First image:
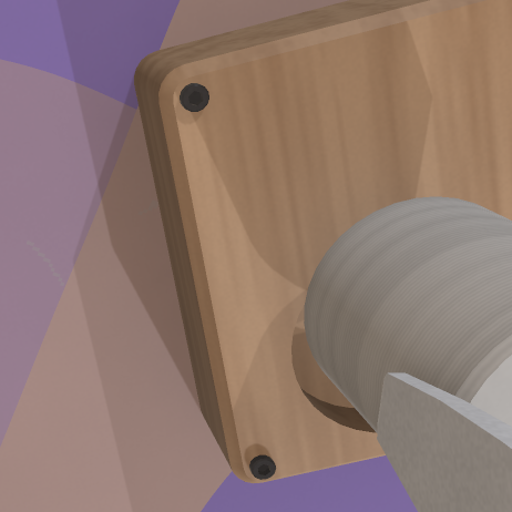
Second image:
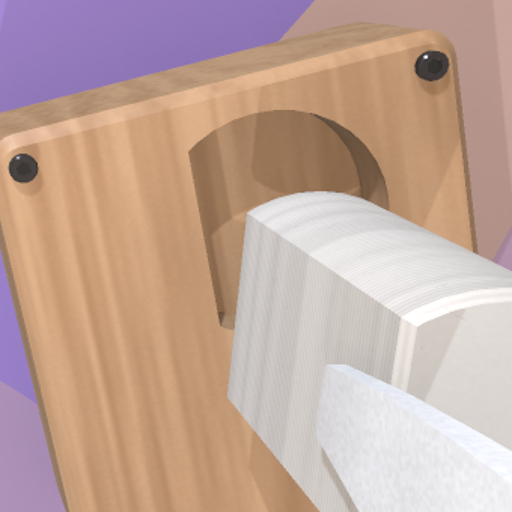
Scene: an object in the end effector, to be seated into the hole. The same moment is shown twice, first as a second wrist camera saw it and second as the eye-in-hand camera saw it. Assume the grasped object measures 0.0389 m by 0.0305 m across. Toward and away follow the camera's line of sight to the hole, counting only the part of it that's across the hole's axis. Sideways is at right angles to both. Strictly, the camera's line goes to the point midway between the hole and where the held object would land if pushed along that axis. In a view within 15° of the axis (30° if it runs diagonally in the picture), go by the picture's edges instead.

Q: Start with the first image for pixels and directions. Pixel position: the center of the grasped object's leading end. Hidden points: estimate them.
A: [414, 302]

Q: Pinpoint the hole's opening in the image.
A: [397, 340]

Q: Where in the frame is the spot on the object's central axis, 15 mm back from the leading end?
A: [465, 340]

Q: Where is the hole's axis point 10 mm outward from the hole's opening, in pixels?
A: [426, 366]

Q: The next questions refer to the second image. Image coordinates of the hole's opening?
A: [271, 225]

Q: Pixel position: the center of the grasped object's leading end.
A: [302, 304]

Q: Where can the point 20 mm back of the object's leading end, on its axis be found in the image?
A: [369, 358]

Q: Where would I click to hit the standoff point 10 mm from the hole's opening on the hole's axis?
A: [298, 243]

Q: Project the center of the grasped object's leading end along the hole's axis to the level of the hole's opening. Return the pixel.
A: [280, 287]

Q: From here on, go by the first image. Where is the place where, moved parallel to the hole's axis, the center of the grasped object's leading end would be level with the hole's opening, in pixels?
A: [391, 284]

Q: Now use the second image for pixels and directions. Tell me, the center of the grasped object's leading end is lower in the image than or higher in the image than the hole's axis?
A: Lower

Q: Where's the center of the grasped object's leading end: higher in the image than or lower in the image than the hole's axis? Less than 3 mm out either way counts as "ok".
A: Lower

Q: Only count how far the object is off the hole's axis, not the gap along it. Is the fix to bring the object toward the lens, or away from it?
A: Toward the lens, 9 mm.

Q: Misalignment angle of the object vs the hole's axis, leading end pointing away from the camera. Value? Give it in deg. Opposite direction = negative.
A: -0.5

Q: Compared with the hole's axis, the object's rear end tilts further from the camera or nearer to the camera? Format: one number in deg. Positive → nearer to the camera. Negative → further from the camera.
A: -0.5

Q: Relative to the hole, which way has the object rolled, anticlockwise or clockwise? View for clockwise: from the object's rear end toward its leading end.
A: Clockwise

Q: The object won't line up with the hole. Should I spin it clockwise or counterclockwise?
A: Spin it 14.8° counterclockwise.
